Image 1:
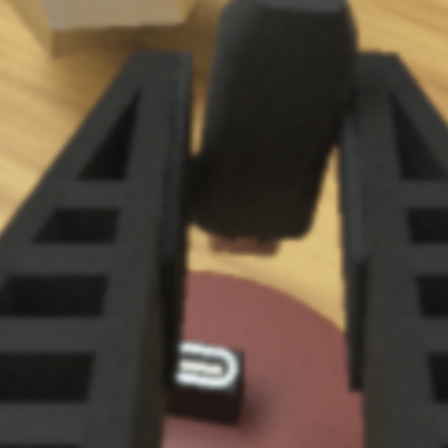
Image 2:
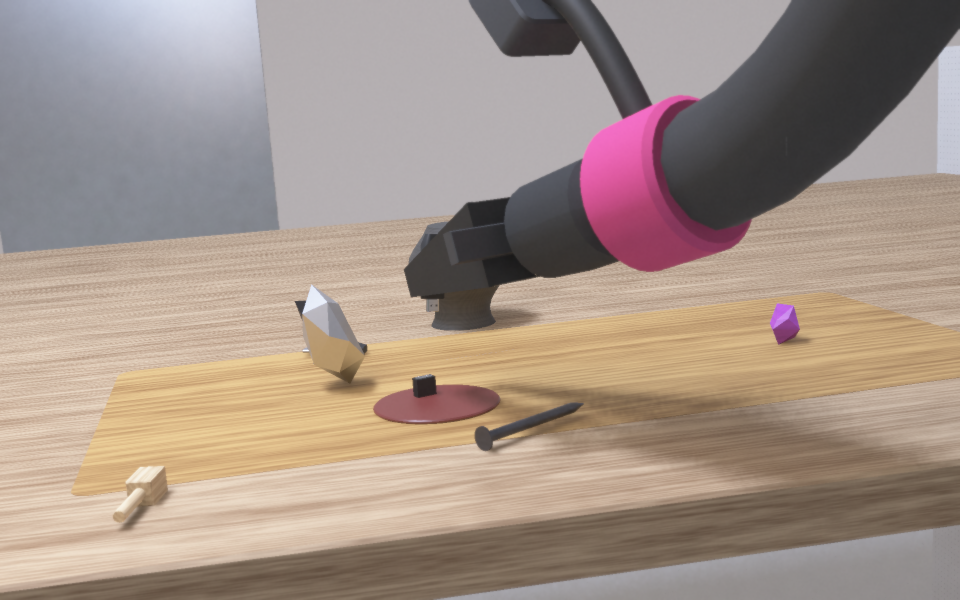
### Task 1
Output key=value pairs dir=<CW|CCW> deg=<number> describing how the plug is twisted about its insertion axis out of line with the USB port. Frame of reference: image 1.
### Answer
dir=CCW deg=9
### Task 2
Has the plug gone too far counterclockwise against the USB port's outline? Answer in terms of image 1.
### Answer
Yes
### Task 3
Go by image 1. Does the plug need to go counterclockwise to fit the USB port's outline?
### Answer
No
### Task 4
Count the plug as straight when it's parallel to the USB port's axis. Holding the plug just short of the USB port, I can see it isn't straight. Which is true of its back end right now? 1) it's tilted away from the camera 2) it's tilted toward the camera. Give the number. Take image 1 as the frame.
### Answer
1
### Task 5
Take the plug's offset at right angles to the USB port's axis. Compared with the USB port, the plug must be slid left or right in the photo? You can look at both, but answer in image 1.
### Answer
Left
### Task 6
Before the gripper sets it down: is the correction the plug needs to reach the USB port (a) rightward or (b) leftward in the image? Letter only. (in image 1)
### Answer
b
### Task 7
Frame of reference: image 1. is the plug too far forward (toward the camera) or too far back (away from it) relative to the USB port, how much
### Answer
too far forward, 3.9 mm
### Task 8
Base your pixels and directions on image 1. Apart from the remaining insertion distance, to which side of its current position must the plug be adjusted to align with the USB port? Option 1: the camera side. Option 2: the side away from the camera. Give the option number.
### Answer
2
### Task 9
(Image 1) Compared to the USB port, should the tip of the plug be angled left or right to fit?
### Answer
Right.
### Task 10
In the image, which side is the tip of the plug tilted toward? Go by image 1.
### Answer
Left
